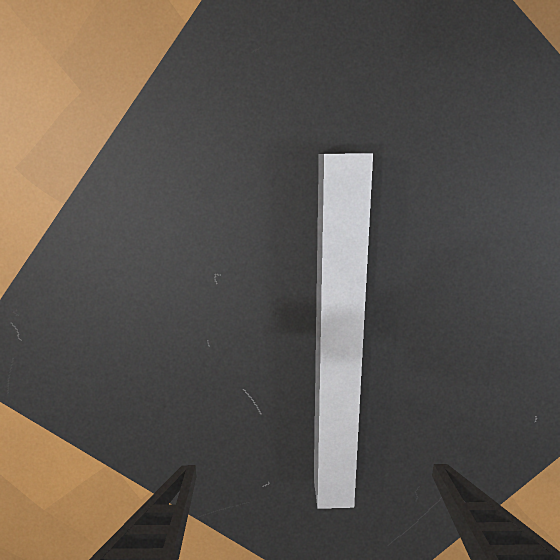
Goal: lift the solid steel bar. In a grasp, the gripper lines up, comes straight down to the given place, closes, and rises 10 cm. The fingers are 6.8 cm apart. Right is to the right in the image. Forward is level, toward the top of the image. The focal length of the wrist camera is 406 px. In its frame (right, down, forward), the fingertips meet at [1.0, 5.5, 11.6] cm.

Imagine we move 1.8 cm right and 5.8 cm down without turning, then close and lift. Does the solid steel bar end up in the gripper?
No

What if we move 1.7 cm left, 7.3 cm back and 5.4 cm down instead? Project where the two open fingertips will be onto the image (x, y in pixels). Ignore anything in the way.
[190, 511] and [335, 510]

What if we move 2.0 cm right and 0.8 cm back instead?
[267, 493] and [497, 491]

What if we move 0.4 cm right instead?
[211, 472] and [447, 471]
